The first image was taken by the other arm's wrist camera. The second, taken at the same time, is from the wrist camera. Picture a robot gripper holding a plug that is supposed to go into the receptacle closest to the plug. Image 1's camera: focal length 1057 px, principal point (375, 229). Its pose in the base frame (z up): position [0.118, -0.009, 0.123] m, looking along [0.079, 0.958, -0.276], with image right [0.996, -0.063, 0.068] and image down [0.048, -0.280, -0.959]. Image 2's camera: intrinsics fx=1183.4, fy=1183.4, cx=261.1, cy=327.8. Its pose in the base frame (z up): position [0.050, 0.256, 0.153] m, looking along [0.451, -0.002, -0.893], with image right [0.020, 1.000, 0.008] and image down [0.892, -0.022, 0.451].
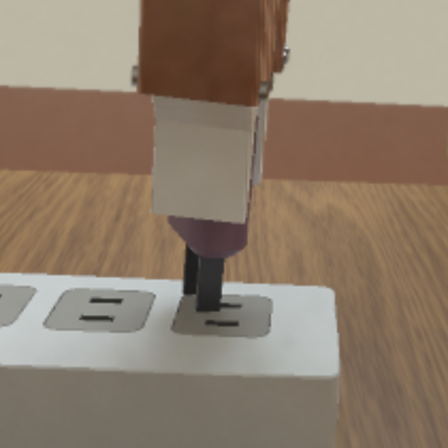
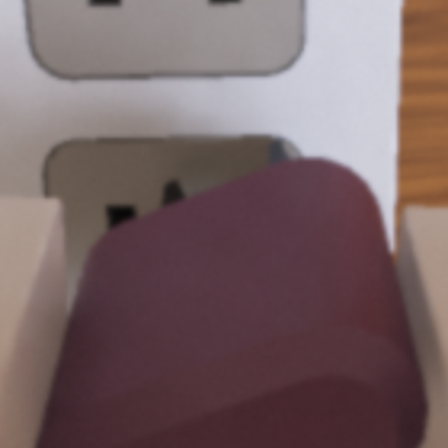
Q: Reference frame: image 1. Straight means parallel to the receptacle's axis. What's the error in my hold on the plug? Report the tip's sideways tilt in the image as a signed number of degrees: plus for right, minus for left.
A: -3°
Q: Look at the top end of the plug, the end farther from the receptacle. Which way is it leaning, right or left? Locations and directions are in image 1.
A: Right
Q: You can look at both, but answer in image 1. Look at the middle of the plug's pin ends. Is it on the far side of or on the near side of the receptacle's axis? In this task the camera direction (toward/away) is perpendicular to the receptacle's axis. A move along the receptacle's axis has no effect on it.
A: far side
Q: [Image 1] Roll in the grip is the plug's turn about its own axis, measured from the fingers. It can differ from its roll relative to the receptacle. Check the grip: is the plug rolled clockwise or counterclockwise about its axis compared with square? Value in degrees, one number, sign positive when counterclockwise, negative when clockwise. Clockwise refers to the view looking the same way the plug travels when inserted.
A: +24
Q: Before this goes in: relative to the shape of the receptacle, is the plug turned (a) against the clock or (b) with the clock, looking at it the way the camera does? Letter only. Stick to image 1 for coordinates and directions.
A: a
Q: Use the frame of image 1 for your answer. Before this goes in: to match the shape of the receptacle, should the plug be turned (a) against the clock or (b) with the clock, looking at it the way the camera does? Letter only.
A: b
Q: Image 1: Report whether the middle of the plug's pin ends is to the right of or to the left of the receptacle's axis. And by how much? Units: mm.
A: 6 mm left
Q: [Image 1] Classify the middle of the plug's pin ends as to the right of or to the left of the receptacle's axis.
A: left
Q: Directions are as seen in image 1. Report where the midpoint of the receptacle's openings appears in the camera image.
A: (223, 314)
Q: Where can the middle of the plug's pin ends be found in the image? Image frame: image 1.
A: (200, 302)
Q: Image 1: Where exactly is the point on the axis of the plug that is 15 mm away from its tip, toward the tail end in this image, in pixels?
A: (205, 248)
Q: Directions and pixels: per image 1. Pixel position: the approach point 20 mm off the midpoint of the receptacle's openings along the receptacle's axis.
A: (226, 239)
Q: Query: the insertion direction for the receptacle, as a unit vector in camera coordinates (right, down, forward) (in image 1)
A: [-0.07, 0.96, 0.28]
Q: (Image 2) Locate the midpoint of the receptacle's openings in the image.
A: (177, 236)
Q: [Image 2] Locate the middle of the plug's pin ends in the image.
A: (233, 183)
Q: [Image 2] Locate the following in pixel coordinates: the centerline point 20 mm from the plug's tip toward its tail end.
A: (231, 262)
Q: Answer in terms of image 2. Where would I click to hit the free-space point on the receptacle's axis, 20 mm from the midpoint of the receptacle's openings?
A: (167, 311)
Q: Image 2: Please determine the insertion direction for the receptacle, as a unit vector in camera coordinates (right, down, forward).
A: [-0.01, -0.45, 0.89]
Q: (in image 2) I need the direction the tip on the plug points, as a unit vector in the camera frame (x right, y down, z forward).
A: [-0.01, -0.50, 0.87]
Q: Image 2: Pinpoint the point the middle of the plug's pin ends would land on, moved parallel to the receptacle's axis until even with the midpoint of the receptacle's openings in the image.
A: (233, 182)
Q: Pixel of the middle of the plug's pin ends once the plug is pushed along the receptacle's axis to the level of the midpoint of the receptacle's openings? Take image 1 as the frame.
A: (200, 304)
